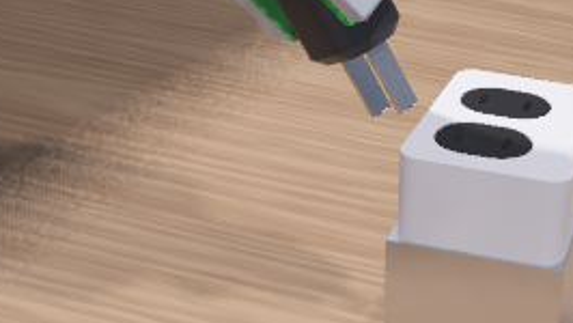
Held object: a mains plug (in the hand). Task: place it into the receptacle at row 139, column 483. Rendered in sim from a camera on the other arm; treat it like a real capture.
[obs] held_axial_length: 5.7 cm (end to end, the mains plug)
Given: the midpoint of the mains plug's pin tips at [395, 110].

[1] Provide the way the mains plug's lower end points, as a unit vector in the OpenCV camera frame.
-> [0.44, 0.82, 0.36]

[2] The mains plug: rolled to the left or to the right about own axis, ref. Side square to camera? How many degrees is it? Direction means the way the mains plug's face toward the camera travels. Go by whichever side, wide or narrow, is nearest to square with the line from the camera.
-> right, 32°

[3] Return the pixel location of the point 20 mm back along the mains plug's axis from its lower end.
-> [357, 42]

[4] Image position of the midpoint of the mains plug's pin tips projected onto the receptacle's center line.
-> [485, 121]

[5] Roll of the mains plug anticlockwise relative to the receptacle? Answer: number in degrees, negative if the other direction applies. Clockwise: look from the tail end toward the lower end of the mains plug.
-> -32

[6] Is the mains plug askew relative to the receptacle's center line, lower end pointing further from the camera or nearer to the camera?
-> nearer

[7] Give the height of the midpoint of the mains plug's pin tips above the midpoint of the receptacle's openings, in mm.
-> 5 mm

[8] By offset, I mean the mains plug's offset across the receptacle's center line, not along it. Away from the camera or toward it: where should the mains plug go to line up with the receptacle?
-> Toward it
